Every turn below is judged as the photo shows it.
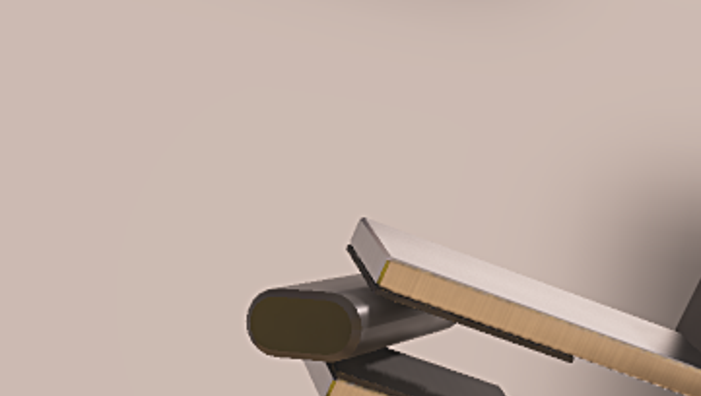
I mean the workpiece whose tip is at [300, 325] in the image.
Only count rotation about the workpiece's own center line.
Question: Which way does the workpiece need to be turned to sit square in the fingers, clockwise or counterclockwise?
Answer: Clockwise

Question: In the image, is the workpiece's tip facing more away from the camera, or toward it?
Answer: Toward
